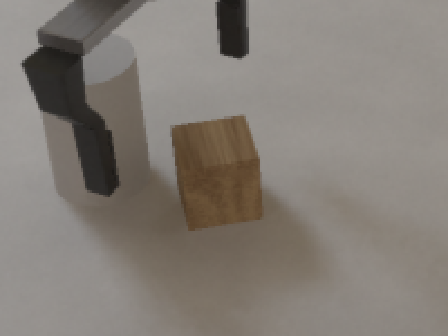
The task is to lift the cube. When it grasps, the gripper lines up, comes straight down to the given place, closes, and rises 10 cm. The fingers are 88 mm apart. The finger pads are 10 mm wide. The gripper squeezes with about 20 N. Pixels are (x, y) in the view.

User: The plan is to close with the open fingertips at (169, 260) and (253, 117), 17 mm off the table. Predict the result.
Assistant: It's held firmly, and lifts cleanly.
